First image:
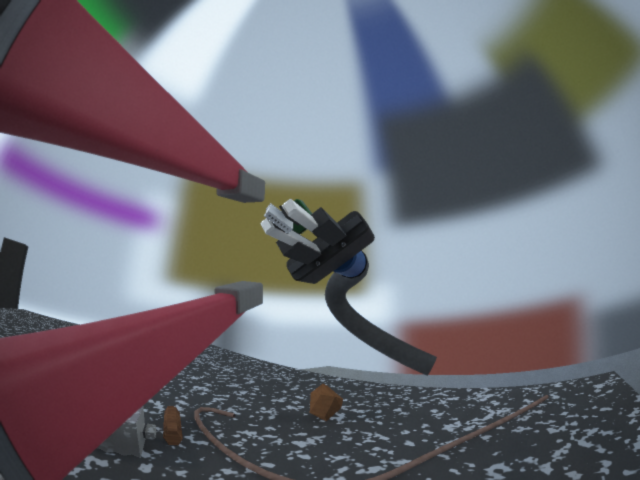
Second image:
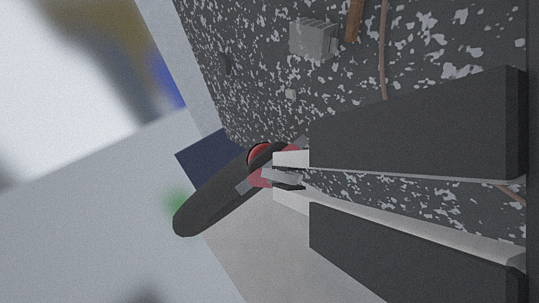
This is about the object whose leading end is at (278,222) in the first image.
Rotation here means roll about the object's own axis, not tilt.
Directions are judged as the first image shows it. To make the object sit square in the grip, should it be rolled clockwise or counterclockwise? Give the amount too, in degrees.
clockwise, 13 degrees
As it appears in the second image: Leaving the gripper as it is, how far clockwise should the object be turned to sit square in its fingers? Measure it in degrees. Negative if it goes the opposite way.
-13
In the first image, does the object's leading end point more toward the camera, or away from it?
toward
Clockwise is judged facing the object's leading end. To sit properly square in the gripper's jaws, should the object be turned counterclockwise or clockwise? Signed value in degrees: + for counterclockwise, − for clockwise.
-13
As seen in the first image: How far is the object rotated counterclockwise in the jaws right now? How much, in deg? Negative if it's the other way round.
13
